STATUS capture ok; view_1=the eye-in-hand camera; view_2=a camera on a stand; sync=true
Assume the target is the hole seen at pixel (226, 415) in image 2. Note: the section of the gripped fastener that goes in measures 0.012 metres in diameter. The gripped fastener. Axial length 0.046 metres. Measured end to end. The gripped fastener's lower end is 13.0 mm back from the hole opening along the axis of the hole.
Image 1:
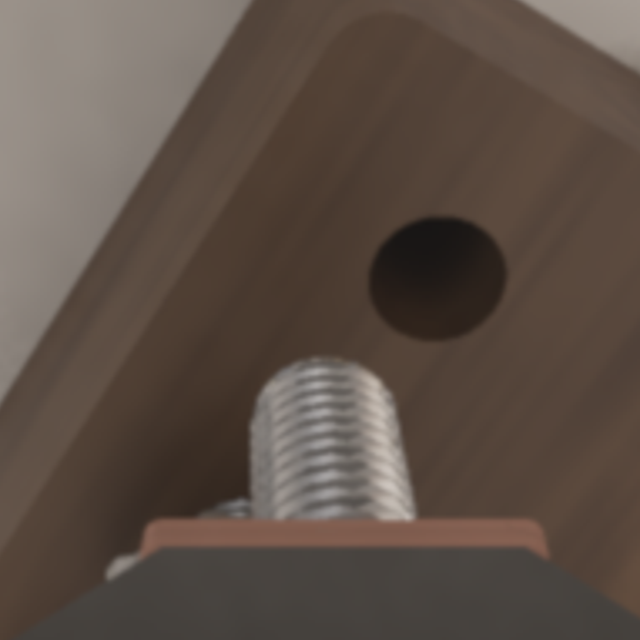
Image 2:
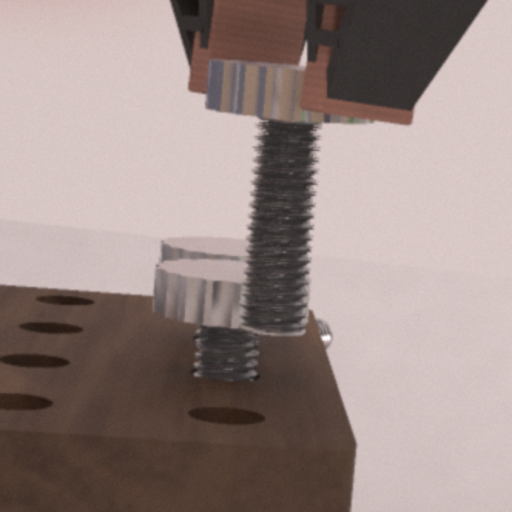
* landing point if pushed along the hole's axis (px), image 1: (315, 335)
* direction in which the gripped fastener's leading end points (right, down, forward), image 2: [-0.09, 0.99, 0.12]
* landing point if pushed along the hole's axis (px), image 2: (265, 404)
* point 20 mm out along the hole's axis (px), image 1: (475, 401)
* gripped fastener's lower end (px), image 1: (323, 415)

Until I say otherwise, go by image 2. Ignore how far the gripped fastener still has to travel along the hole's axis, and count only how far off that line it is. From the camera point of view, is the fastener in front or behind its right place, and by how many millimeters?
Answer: Behind, 10.9 mm

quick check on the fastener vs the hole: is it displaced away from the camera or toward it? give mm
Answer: away from the camera, 10.9 mm
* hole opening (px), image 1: (437, 279)
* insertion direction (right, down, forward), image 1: [-0.08, -0.30, 0.95]

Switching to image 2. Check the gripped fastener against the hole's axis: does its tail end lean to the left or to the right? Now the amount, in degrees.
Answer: 0°

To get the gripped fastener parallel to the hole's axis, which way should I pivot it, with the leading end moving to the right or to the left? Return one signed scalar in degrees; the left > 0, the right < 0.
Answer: 0
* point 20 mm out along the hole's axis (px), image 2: (236, 297)
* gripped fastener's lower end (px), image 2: (271, 331)
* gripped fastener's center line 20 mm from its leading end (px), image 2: (281, 216)
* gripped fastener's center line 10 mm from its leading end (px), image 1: (331, 491)
